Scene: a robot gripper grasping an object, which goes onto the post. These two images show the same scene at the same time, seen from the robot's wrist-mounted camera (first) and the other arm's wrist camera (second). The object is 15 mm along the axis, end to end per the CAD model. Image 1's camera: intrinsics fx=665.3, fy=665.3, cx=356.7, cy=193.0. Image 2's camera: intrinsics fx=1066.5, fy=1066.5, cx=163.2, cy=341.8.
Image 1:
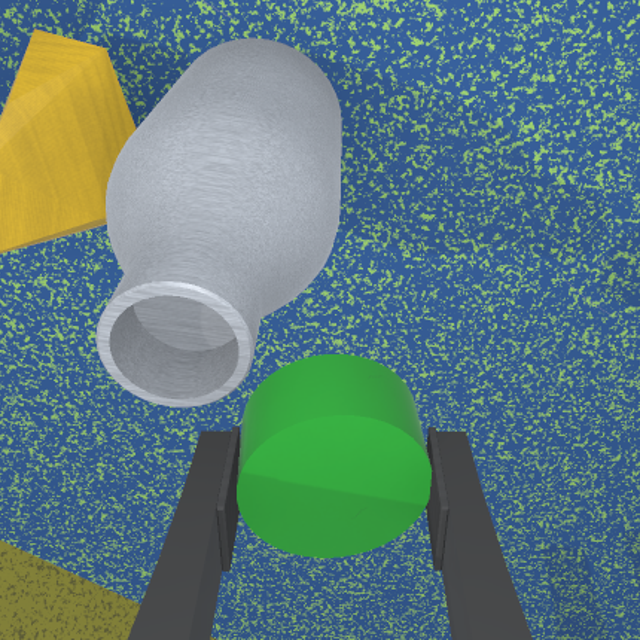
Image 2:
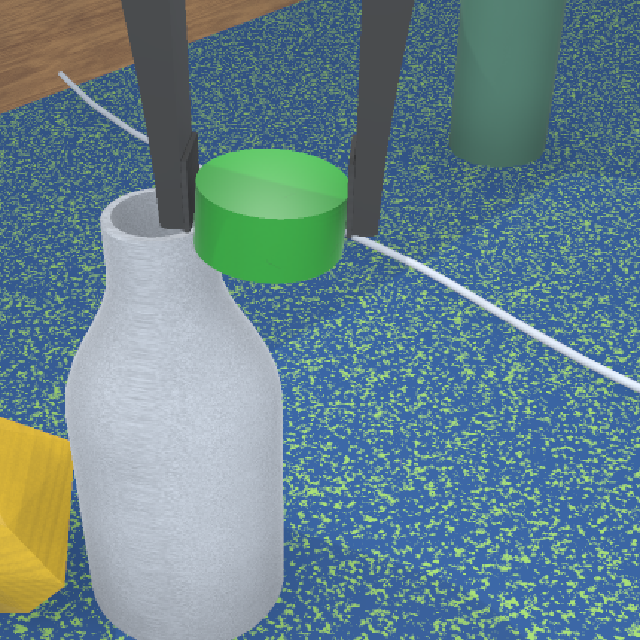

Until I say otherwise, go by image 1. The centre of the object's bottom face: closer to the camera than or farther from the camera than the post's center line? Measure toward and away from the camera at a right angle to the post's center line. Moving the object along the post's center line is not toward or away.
farther
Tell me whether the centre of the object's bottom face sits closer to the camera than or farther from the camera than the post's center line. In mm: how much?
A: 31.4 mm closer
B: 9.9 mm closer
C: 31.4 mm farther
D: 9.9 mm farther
D
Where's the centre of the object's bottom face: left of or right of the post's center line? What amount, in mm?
right, 28.7 mm
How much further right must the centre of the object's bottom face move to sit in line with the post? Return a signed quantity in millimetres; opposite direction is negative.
-28.7
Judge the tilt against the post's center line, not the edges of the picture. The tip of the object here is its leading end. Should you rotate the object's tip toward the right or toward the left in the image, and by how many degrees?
Toward the right, 4.5°
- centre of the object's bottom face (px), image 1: [330, 423]
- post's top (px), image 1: [174, 349]
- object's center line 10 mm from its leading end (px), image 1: [334, 467]
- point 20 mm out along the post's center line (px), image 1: [141, 439]
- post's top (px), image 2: [158, 213]
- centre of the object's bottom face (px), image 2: [267, 245]
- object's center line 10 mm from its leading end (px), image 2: [271, 202]
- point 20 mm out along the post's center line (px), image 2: [151, 130]
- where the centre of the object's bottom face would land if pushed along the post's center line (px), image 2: [267, 250]
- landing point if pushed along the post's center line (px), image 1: [330, 417]
